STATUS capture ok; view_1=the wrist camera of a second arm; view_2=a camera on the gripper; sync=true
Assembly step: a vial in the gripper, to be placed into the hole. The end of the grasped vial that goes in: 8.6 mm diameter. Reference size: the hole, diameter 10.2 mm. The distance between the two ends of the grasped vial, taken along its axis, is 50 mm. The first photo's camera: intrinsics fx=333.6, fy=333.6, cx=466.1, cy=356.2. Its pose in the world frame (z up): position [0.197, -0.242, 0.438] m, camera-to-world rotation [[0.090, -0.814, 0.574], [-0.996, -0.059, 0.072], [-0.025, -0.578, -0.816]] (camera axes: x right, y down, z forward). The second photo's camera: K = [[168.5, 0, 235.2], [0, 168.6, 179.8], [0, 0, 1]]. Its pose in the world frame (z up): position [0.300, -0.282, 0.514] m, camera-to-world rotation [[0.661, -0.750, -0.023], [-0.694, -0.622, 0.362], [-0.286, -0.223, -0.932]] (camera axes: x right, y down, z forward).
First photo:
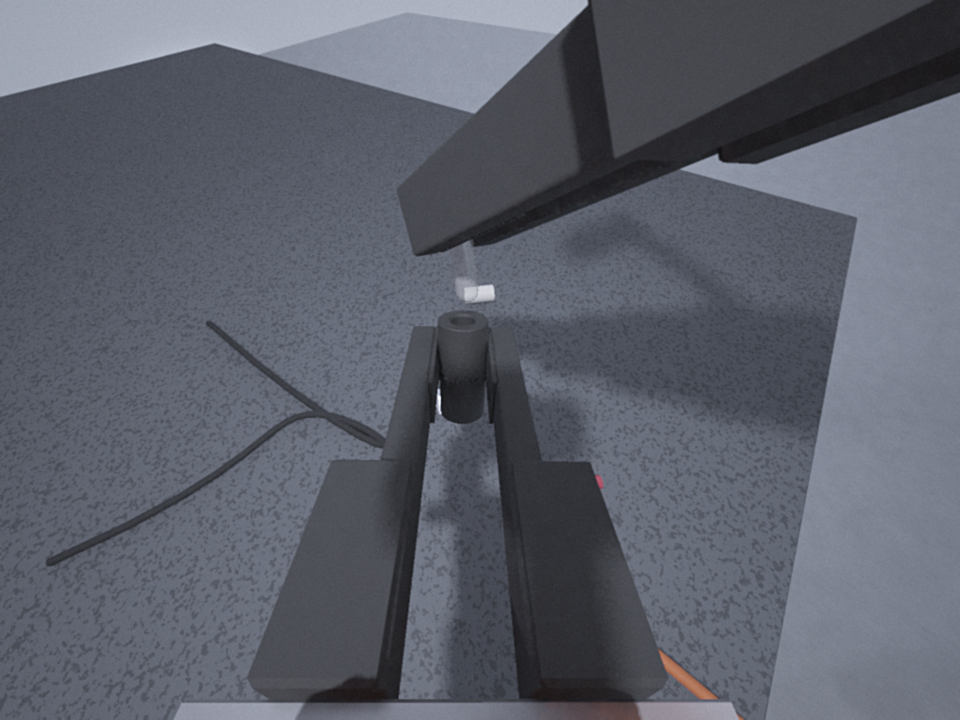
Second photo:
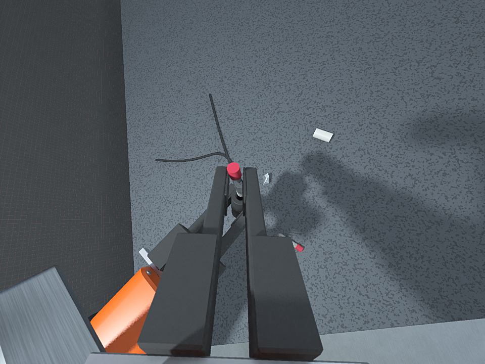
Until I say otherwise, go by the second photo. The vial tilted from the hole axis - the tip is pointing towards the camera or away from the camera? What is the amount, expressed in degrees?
2 degrees away

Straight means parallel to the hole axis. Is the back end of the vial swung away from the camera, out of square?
No

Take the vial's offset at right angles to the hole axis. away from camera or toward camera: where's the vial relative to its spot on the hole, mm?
toward camera, 2.2 mm

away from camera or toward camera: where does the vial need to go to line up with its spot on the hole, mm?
away from camera, 2.2 mm

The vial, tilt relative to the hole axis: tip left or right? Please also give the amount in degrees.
11 degrees right

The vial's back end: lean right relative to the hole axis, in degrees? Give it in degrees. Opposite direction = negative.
-11
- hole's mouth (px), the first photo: [463, 319]
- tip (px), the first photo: [468, 300]
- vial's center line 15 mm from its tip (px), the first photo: [463, 263]
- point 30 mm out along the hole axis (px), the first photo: [463, 242]
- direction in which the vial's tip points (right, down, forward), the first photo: [0.12, 0.78, 0.61]
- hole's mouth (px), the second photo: [240, 195]
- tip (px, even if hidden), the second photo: [241, 194]
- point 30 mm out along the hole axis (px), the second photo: [242, 181]
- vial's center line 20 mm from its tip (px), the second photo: [238, 185]
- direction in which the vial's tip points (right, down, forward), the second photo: [0.17, 0.50, 0.85]
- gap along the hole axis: 8.6 mm
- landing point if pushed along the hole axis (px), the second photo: [241, 197]
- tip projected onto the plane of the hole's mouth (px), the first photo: [468, 320]
